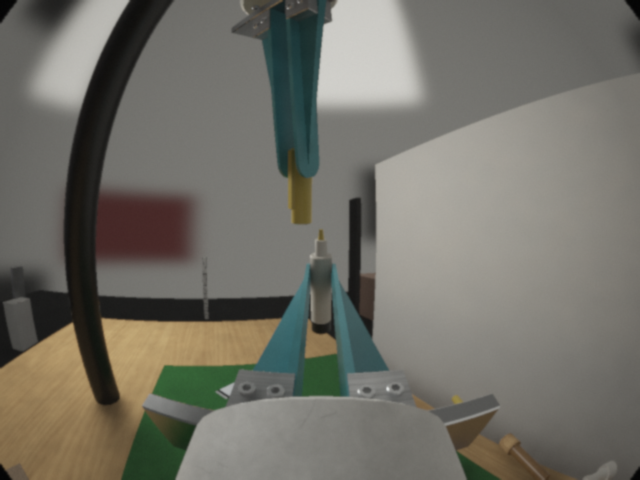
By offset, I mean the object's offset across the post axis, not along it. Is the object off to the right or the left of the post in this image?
The left
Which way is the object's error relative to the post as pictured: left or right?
Left
